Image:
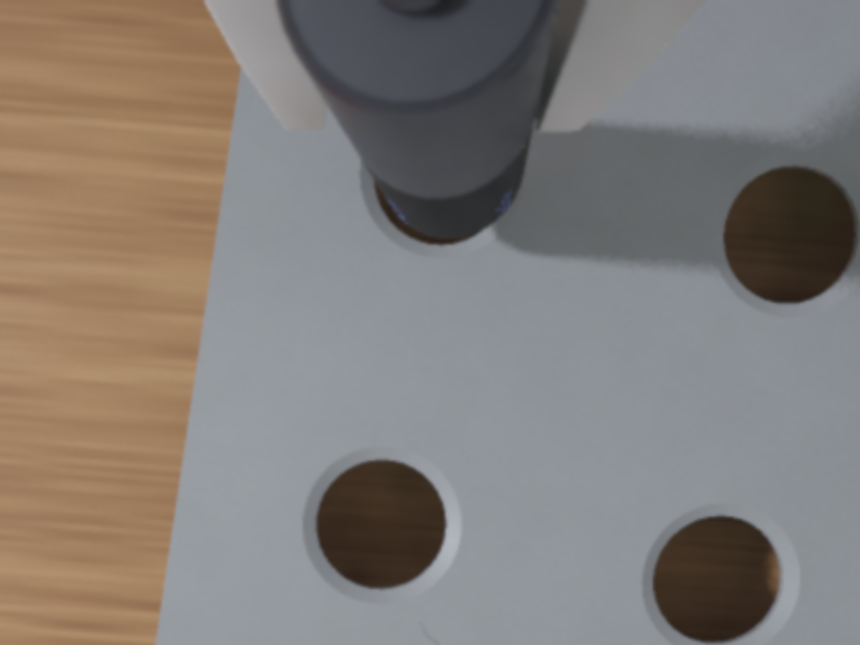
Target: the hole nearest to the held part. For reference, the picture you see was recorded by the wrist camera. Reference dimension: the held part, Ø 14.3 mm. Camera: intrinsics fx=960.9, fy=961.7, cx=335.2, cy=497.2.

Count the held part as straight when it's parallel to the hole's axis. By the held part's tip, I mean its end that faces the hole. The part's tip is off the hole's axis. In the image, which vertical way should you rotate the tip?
Down

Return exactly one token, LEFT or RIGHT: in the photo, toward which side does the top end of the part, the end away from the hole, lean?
LEFT

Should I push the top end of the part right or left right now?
Right

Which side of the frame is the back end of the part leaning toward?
Left

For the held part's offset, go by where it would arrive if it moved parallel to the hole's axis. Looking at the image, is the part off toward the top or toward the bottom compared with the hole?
It's off toward the bottom of the image.
